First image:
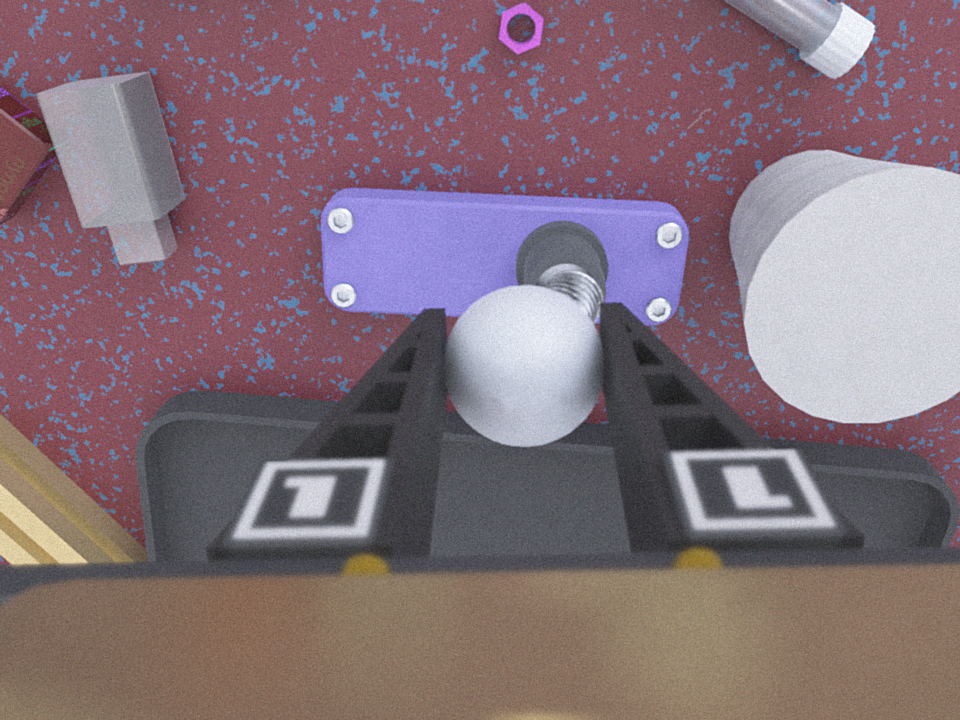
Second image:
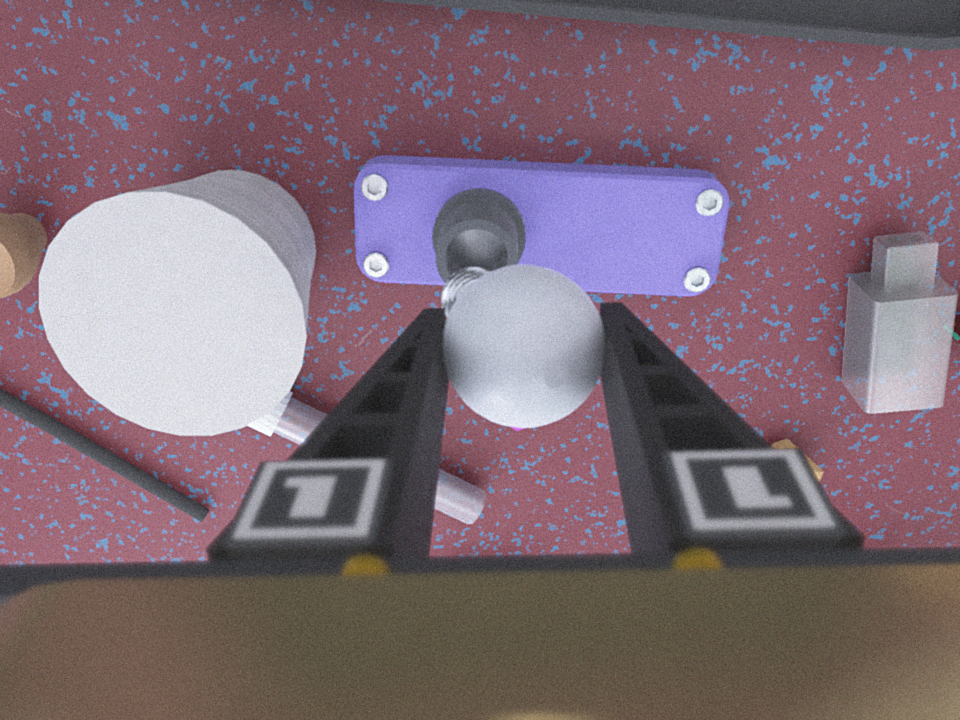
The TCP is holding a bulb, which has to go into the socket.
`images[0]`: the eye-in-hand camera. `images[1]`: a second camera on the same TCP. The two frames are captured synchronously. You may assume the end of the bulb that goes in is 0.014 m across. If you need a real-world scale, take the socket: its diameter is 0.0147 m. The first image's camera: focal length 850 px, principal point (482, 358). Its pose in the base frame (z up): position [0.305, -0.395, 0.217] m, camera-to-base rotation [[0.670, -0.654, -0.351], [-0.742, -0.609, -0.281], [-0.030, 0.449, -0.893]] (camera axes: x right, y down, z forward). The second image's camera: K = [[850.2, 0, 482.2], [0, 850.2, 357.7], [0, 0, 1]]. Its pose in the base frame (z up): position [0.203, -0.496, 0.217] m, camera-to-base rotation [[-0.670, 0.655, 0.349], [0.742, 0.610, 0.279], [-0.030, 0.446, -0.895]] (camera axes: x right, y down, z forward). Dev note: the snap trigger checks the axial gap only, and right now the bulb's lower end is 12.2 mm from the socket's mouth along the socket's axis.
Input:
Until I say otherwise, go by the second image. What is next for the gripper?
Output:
Swing the bulb's tail end 21° to the left and 6° further from the camera, pivoting on its leading end. Shift the bulb 1 mm to the right and 4 mm nearer to the camera. Then slide it straight in.
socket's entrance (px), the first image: (565, 293)
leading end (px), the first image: (574, 297)
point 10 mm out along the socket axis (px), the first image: (567, 310)
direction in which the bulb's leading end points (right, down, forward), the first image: [0.39, -0.47, 0.79]
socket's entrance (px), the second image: (476, 259)
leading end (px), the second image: (469, 295)
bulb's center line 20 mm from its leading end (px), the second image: (501, 325)
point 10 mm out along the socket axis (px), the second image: (475, 275)
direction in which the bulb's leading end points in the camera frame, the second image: [-0.33, -0.37, 0.87]
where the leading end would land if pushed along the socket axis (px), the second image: (471, 275)
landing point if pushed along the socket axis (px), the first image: (571, 277)
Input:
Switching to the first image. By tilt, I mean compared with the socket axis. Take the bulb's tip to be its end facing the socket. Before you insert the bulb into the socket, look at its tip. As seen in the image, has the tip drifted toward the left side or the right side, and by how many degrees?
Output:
The right side, 21 degrees
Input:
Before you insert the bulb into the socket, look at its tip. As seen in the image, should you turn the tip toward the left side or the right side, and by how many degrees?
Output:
The left side, 21 degrees
